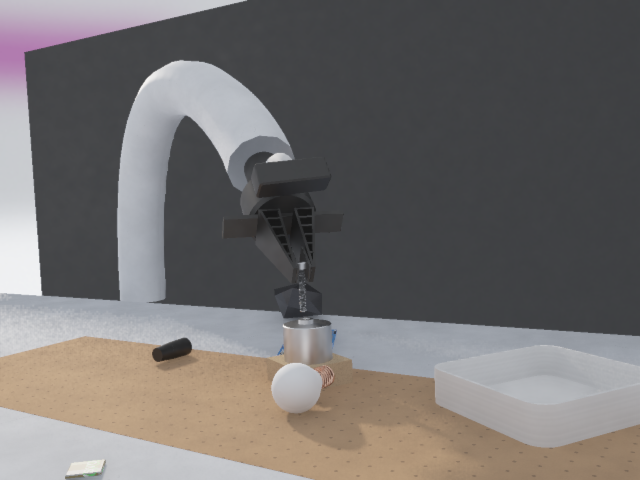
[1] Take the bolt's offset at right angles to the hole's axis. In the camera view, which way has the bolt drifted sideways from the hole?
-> To the left

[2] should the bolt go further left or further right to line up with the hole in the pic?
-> further right
